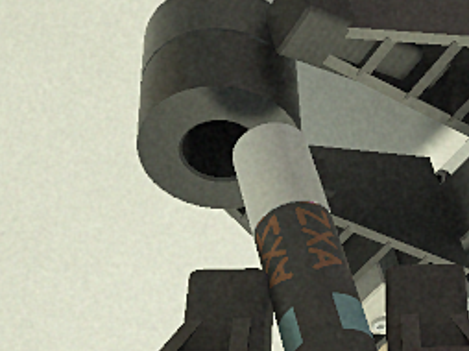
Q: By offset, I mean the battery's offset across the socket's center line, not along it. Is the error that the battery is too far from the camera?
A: No
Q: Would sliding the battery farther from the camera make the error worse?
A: No
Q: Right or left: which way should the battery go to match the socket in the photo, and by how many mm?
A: Left, 6.9 mm
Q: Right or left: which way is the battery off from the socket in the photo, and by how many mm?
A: Right, 6.9 mm
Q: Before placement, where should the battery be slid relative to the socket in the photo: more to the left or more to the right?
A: It should be slid more to the left.
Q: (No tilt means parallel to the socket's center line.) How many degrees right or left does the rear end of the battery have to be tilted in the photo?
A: 10° left.
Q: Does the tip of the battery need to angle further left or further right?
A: Further right
